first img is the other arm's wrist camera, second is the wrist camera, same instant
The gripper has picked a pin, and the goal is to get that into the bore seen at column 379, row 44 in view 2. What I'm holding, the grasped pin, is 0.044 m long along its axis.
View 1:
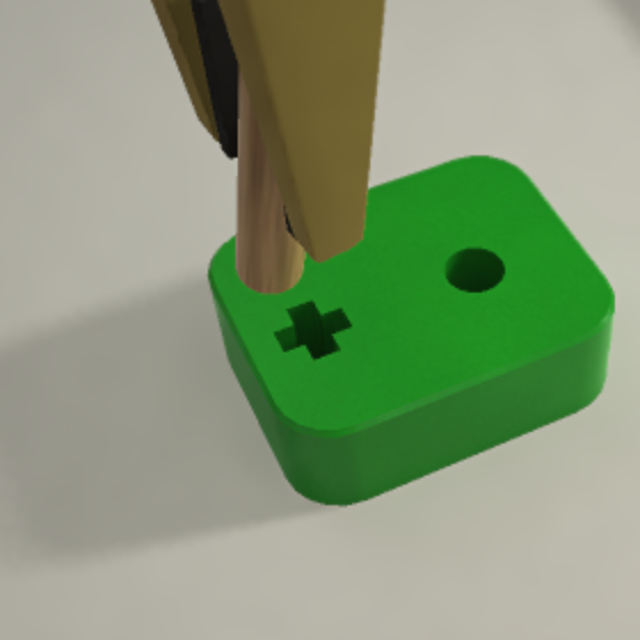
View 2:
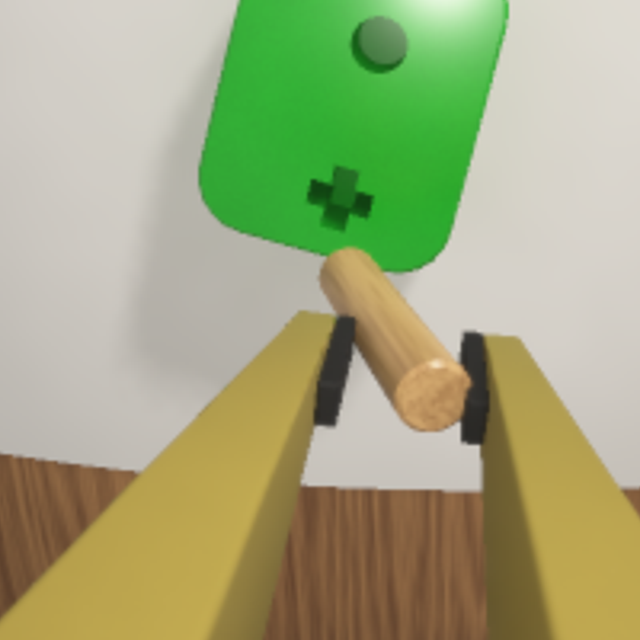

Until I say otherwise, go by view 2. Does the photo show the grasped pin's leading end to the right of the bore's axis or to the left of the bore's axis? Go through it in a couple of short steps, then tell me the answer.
Leading end at [347, 275], bore at [379, 44]
Gap along the axis ≈ 20.7 mm
Pushed straight in, it lands at [358, 238]
Its miss has a component of 22.4 px left
Scale that way ≈ 6.15 px/mm
Offset = 22.4 / 6.15 = 3.6 mm
Answer: left
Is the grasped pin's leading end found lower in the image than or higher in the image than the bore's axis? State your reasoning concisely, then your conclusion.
Leading end at [347, 275], bore at [379, 44]
Gap along the axis ≈ 20.7 mm
Pushed straight in, it lands at [358, 238]
Its miss has a component of 194.5 px toward the bottom of the picture
Scale that way ≈ 6.07 px/mm
Offset = 194.5 / 6.07 = 32.0 mm
Answer: lower
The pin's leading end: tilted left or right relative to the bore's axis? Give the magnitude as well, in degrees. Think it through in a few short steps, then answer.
Leading end at [347, 275]
30 mm back along its center line: [401, 352]
If it were straight, that would be at [324, 348]
The difference has a component of 76.2 px right
At about 8.52 px/mm, that's 76.2 / 8.52 = 8.9 mm
Its rear end leans asin(8.9 / 30) = 17° that way, so its leading end points left
Answer: 17° left
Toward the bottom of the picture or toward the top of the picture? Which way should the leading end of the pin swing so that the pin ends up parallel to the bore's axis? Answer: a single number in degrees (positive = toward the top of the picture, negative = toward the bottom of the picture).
-2
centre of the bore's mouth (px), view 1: [474, 269]
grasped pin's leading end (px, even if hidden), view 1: [269, 266]
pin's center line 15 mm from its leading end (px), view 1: [273, 206]
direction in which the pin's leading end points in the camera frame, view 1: [-0.19, 0.41, 0.89]
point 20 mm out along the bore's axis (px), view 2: [370, 55]
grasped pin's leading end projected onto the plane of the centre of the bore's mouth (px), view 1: [288, 366]
